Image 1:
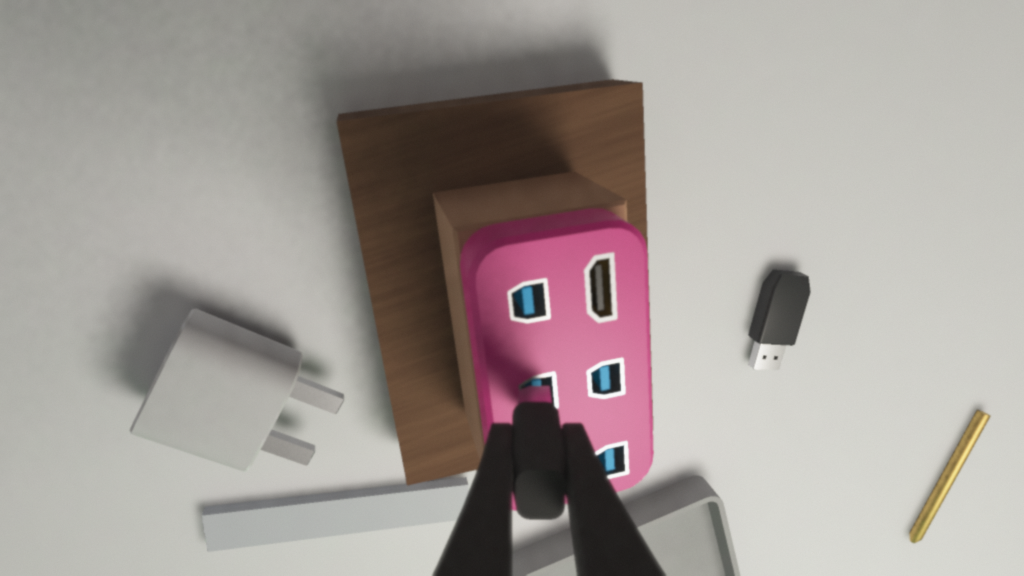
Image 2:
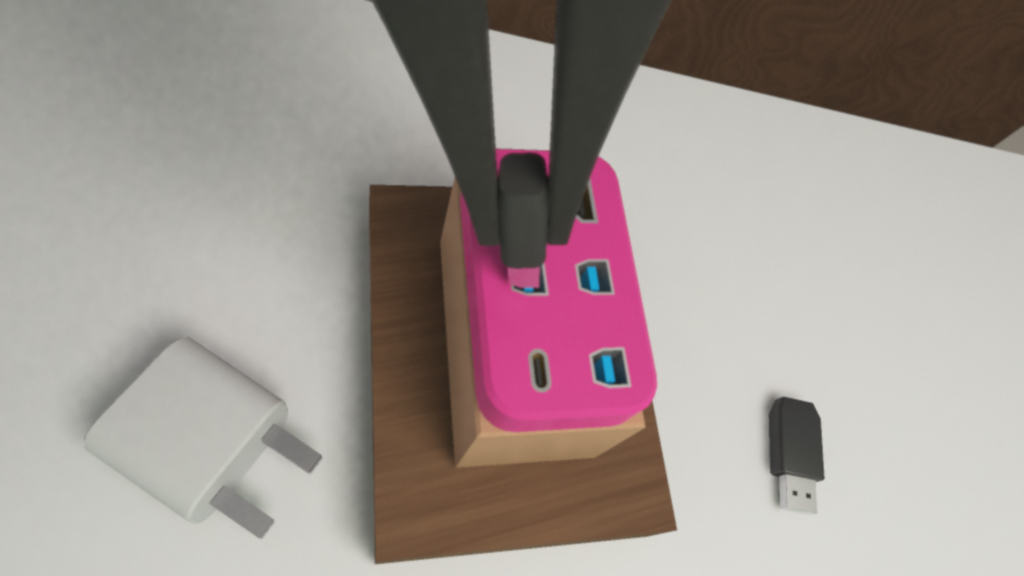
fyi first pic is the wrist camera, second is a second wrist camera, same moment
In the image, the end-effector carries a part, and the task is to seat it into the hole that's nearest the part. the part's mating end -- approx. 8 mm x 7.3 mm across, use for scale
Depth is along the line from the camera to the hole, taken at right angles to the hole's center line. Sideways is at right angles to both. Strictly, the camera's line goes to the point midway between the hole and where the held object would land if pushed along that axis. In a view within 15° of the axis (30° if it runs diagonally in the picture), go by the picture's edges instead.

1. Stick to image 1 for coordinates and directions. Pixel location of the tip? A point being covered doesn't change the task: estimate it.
(533, 400)

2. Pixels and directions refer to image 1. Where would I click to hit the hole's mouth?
(538, 393)

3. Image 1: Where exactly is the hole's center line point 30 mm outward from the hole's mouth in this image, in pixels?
(576, 464)

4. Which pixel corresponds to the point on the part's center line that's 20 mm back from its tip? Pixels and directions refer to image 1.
(536, 442)

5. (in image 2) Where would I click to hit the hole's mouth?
(528, 277)

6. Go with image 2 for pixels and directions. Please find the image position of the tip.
(523, 273)

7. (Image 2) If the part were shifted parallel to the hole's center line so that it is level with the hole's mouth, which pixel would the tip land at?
(521, 277)

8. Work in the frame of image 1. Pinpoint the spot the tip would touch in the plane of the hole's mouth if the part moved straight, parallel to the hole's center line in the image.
(531, 395)

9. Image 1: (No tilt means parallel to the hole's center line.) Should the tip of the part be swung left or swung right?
It should be swung left.

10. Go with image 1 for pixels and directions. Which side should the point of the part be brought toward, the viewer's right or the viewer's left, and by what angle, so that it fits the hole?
The viewer's left, 10°

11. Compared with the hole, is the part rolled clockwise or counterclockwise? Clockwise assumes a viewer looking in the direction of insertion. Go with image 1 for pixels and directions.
Clockwise

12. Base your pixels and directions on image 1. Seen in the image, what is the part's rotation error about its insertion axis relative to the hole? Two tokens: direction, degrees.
clockwise 6

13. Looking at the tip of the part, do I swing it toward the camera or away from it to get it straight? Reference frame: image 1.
Toward
